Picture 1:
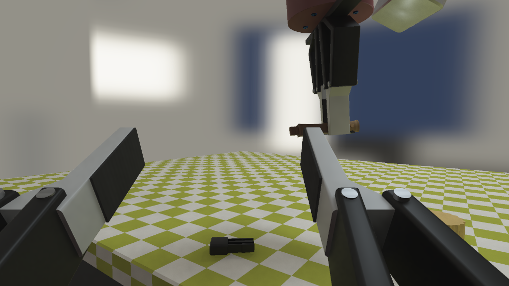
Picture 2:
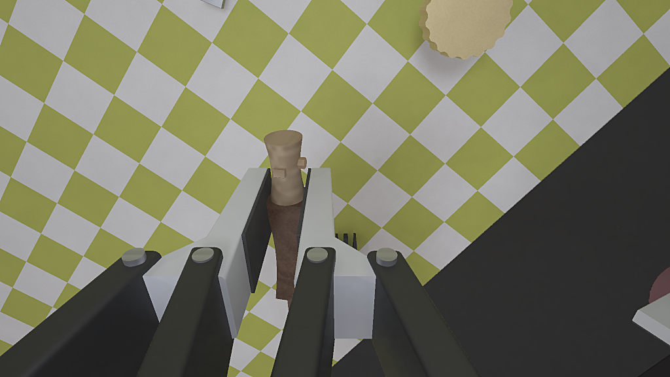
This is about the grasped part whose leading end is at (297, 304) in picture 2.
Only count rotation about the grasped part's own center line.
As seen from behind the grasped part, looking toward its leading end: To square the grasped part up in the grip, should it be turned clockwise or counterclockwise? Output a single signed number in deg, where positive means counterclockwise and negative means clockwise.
11
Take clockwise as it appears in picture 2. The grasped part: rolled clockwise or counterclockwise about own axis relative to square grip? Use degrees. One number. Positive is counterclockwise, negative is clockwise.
-11
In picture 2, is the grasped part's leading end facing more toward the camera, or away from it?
Away
